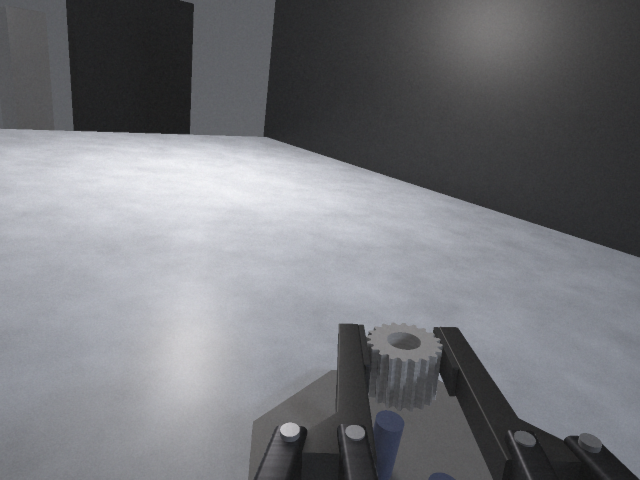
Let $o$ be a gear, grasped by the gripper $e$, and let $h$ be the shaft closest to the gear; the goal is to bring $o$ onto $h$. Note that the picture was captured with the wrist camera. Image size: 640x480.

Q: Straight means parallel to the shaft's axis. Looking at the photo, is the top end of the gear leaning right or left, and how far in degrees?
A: Left, 7°
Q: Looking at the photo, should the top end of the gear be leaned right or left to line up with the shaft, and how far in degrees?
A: Right, 7°
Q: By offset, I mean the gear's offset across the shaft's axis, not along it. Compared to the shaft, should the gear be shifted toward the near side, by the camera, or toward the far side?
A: Toward the far side, 8 mm.
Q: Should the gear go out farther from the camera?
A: Yes
